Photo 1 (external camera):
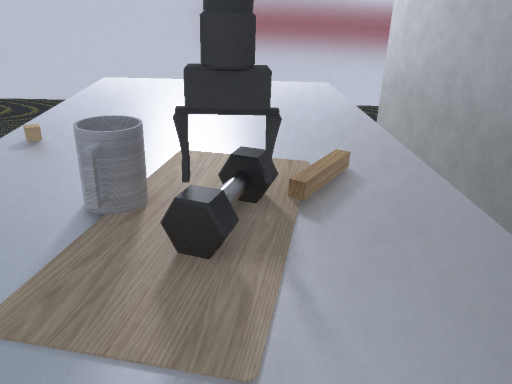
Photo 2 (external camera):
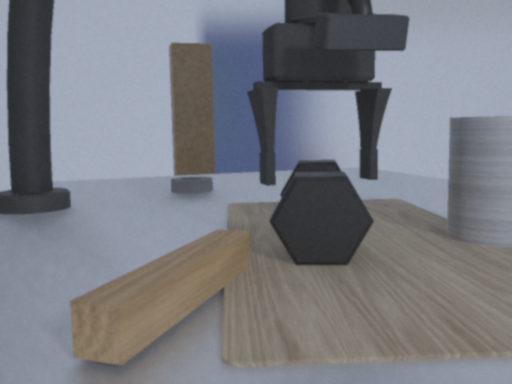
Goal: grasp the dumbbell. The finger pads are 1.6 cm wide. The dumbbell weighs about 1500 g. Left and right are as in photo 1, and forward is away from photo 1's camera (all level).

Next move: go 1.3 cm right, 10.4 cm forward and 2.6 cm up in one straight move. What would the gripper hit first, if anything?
Nothing
